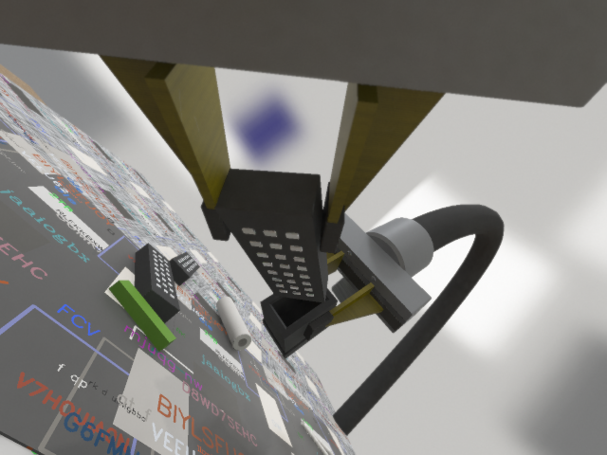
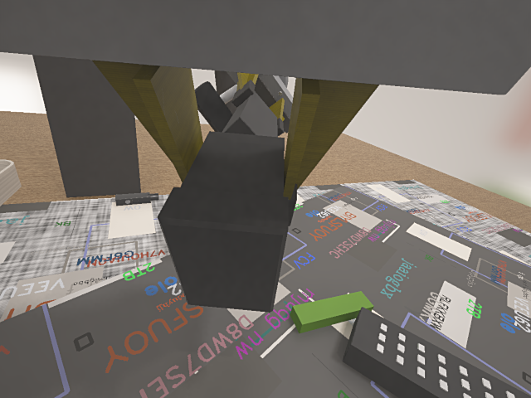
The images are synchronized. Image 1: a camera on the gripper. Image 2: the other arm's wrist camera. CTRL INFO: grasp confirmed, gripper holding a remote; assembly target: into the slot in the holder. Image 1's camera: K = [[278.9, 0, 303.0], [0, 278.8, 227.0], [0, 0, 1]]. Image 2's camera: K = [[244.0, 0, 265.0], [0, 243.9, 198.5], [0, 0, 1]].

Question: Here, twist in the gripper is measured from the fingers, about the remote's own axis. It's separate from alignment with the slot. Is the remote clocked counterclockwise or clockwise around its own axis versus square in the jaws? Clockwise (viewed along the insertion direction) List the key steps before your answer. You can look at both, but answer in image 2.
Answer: Across its leading end, its midline runs from [229, 127] to [267, 167]
Square in the fingers, that would run from [231, 126] to [266, 168]
So it's rolled about 4° clockwise
So: Clockwise
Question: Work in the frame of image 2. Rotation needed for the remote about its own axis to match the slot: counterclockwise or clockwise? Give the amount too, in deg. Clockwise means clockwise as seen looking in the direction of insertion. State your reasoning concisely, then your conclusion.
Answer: Across its leading end, its midline runs from [229, 127] to [267, 167]
Matched to the slot, that would run from [250, 120] to [248, 172]
So it's rolled about 46° clockwise
So: 46° counterclockwise
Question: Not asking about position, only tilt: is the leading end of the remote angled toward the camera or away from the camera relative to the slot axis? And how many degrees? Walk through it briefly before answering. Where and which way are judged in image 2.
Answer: Leading end at [249, 148]
50 mm back along its center line: [254, 127]
If it were straight, that would be at [256, 116]
The difference has a component of 10.9 px away from the camera
At about 1.16 px/mm, that's 10.9 / 1.16 = 9.4 mm
Its rear end leans asin(9.4 / 50) = 11° that way, so its leading end points toward the camera
So: 11° toward
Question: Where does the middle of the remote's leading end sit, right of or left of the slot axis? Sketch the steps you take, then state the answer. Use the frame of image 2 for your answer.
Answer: Leading end at [249, 148], slot at [246, 178]
Gap along the axis ≈ 32.4 mm
Pushed straight in, it lands at [242, 178]
Its miss has a component of 4.0 px left
Scale that way ≈ 1.82 px/mm
Offset = 4.0 / 1.82 = 2.2 mm
So: Left
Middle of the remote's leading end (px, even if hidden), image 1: [302, 286]
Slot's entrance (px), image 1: [299, 301]
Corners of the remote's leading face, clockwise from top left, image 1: [281, 271], [327, 278], [324, 302], [275, 295]
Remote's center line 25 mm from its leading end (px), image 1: [297, 274]
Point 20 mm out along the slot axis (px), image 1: [299, 291]
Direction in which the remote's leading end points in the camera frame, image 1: [0.10, 0.49, 0.87]
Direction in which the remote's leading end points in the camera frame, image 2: [-0.03, 0.52, -0.85]
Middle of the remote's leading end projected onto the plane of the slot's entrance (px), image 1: [300, 303]
